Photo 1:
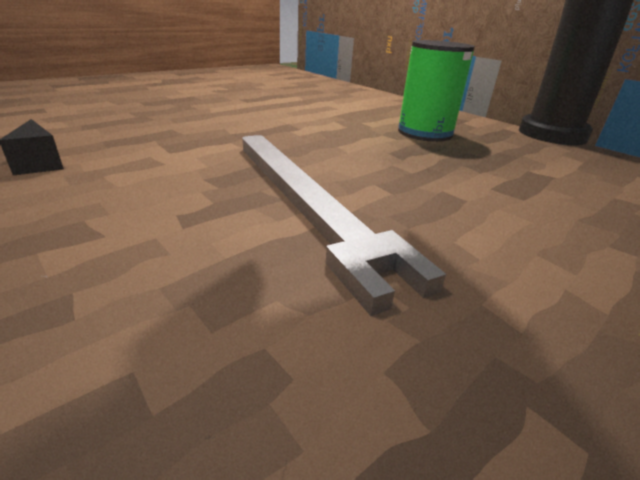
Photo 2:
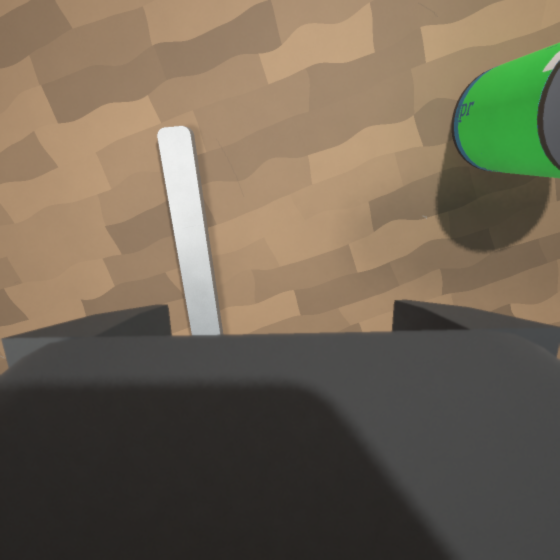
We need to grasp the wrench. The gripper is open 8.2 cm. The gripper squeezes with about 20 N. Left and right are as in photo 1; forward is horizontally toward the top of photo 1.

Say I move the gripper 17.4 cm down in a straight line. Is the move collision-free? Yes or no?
Yes
